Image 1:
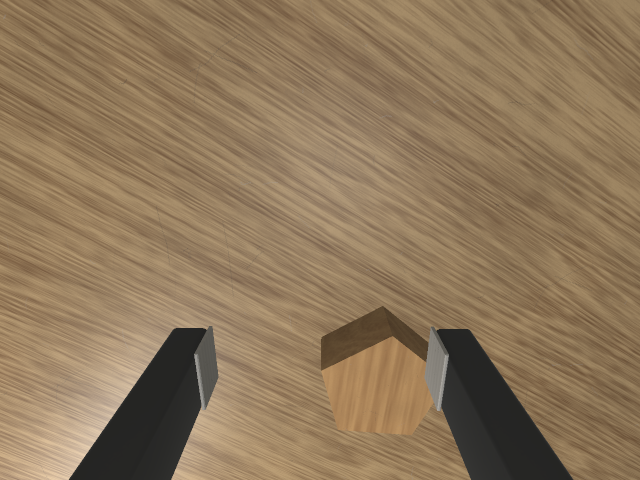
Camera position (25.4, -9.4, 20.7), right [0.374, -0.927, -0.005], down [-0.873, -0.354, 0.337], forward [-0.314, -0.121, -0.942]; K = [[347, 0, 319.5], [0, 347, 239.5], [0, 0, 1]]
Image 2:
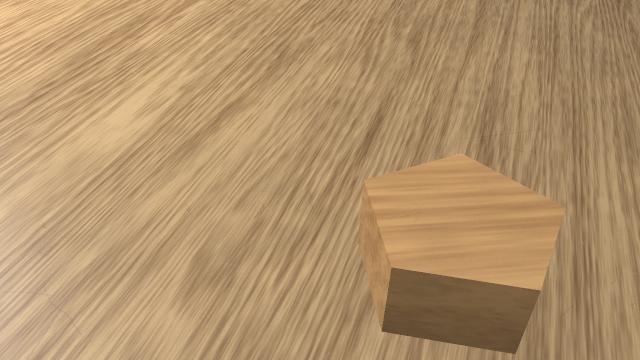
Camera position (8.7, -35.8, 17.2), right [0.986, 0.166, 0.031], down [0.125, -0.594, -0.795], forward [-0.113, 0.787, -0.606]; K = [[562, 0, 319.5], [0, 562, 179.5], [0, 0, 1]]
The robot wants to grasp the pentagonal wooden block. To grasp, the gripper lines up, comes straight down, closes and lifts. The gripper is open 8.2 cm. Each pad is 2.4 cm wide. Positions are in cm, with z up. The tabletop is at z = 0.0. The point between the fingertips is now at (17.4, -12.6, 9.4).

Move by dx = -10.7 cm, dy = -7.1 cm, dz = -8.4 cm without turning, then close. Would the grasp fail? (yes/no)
yes
